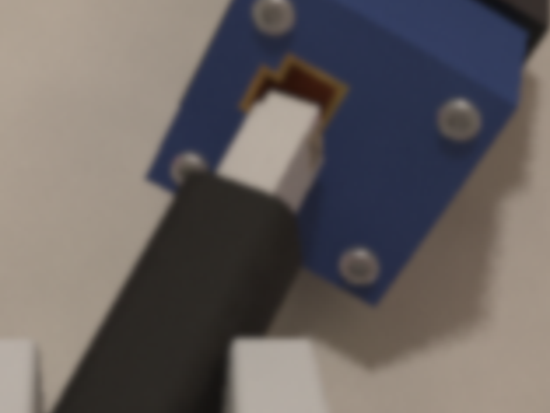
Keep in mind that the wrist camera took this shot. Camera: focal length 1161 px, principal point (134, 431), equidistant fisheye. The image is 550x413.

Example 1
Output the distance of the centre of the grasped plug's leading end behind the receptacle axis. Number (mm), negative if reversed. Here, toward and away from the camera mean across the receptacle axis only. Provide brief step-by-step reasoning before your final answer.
Tip at (298, 125), receptacle at (295, 111)
Gap along the axis ≈ 4.3 mm
Pushed straight in, it lands at (305, 111)
Its miss has a component of 4.4 px toward the viewer
Scale that way ≈ 6.65 px/mm
Offset = 4.4 / 6.65 = 0.7 mm
=> -0.7
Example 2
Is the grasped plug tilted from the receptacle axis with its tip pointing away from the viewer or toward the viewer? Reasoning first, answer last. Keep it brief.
Tip at (298, 125)
30 mm back along its center line: (192, 318)
If it were straight, that would be at (238, 244)
The difference has a component of 110.3 px away from the viewer
At about 7.04 px/mm, that's 110.3 / 7.04 = 15.7 mm
Its rear end leans asin(15.7 / 30) = 32° that way, so its tip points toward the viewer
=> toward
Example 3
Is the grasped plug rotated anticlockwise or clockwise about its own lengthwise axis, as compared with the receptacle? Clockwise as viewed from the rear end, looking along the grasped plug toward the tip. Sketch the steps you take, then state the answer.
Across its tip, its midline runs from (267, 114) to (329, 136)
Matched to the receptacle, that would run from (268, 108) to (328, 142)
So it's rolled about 21° anticlockwise
=> anticlockwise
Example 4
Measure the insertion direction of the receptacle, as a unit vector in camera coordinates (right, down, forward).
[0.33, -0.64, 0.70]
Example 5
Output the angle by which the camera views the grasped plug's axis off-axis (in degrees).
60
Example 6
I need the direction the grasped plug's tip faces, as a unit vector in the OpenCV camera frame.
[0.47, -0.86, 0.22]
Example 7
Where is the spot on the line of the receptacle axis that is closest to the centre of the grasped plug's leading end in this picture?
(287, 124)
